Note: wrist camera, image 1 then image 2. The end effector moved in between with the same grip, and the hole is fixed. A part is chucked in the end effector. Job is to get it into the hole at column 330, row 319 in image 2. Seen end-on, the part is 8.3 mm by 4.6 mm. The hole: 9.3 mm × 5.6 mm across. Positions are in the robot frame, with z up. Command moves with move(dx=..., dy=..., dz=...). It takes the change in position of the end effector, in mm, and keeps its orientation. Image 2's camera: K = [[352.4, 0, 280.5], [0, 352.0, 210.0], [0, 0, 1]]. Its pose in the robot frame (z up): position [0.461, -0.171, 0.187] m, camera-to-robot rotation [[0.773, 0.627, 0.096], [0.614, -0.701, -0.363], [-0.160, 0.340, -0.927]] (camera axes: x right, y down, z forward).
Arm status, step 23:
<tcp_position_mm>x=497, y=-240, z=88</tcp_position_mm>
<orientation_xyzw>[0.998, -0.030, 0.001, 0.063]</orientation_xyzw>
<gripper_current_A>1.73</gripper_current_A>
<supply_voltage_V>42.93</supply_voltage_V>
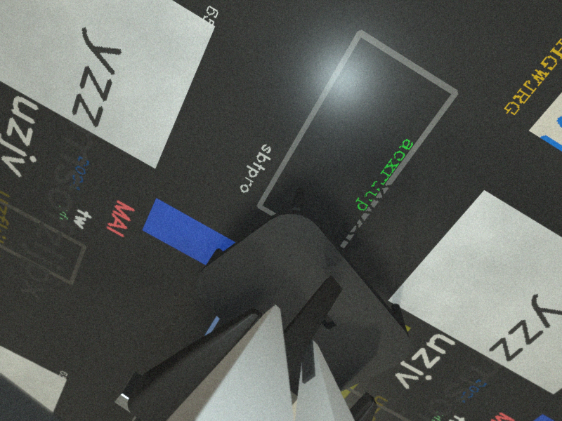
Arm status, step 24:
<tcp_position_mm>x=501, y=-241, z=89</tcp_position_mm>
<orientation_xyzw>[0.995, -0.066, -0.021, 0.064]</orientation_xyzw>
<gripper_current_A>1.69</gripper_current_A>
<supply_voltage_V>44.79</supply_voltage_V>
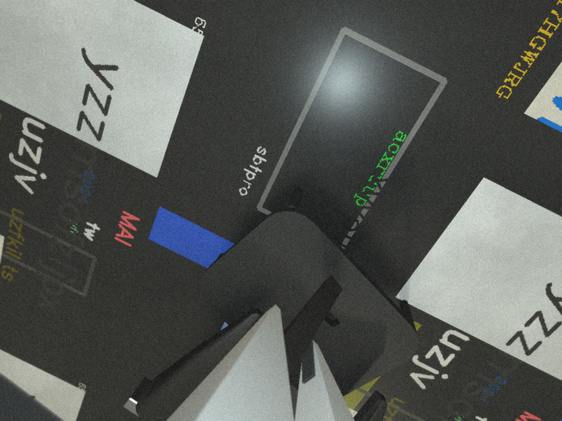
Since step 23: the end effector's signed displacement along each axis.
x=4, y=-1, z=1
